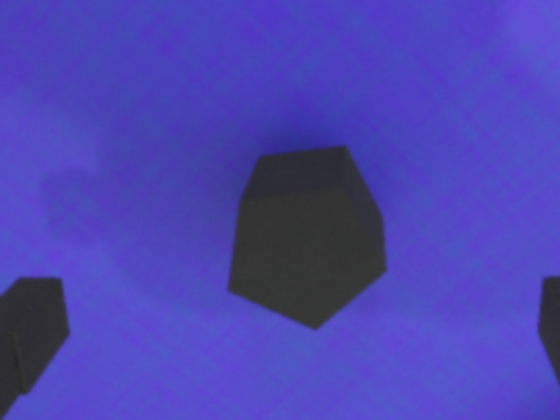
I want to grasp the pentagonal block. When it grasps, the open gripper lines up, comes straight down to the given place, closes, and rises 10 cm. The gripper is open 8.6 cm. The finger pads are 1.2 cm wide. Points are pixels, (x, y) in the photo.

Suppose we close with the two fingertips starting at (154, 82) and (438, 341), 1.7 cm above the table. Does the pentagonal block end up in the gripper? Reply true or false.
true
